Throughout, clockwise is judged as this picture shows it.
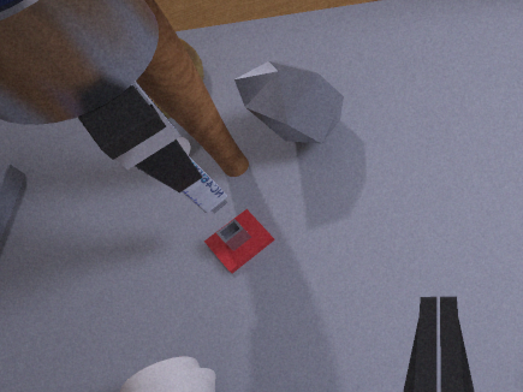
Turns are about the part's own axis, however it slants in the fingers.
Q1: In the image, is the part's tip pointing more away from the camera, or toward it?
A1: Away
